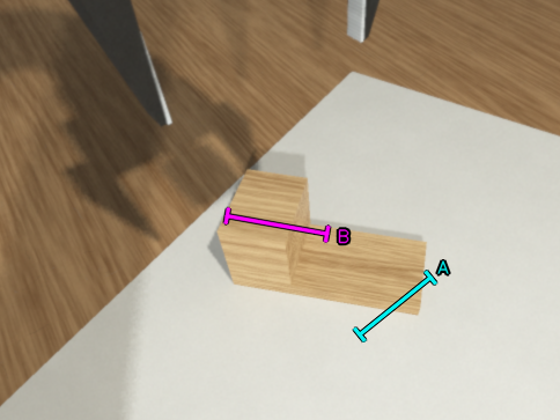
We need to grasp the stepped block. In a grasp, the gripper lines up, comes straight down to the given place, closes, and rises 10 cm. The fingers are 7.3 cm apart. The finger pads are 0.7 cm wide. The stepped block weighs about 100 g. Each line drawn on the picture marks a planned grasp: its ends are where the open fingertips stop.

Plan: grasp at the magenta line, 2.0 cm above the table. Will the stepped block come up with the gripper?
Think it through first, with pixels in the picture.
Open fingertips: (227, 215) and (326, 233)
Way in: clear.
The fingers overlap it by 3.4 cm from their tips.
Width at the pads: 4.1 cm
Once gripped, the pads press on it head-on.
Weight: about 100 g
Center of mass: (295, 242), 2.3 cm horizontally from the middle of where it's gripped
The pads can hold that.
Answer: Yes.
